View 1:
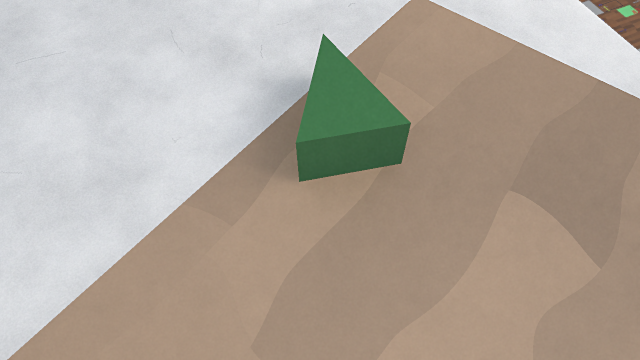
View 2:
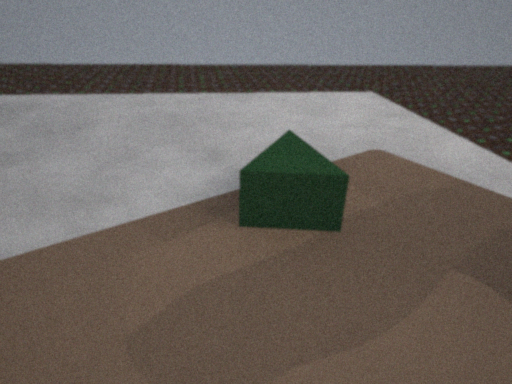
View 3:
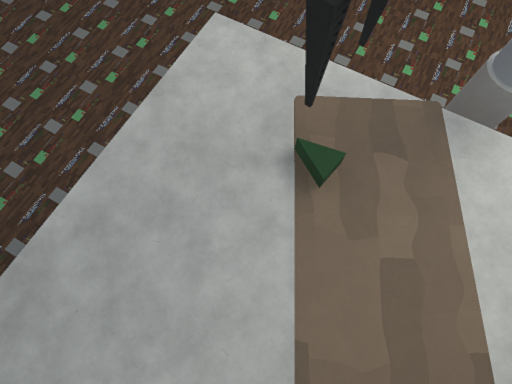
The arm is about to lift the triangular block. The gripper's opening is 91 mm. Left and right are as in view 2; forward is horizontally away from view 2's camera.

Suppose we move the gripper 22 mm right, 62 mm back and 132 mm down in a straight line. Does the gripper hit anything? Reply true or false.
false
